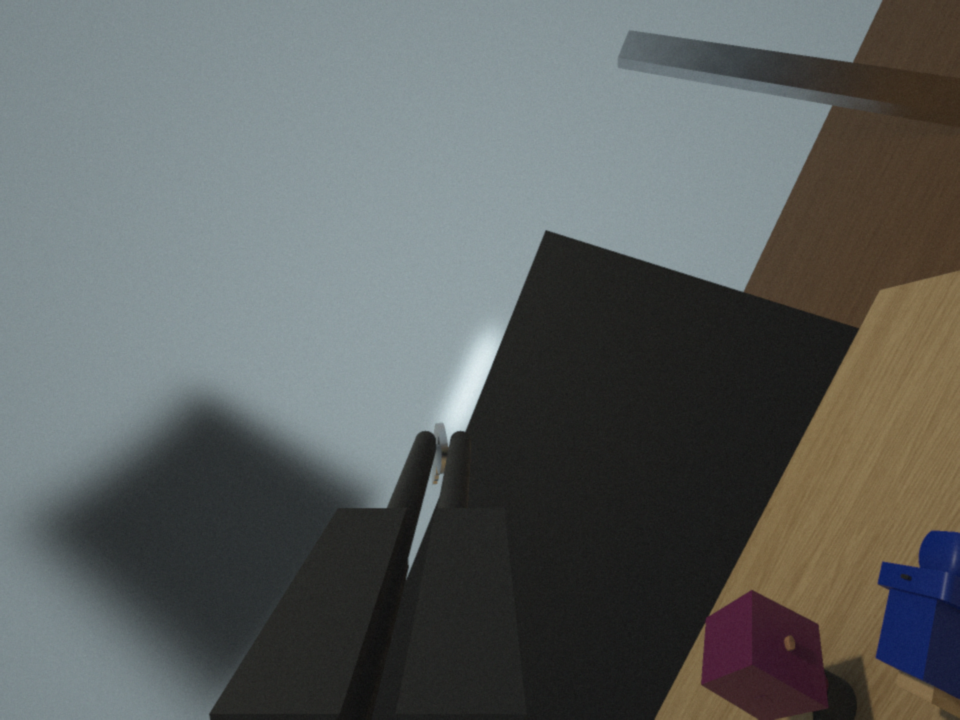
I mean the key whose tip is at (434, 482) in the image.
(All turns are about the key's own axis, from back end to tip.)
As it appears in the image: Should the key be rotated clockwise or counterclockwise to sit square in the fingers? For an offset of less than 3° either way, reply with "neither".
clockwise
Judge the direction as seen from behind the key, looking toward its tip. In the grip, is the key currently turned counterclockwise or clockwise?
counterclockwise
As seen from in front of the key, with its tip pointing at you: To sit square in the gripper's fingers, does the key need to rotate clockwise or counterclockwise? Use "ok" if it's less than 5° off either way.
counterclockwise
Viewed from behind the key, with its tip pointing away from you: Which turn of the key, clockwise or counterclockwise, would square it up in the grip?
clockwise
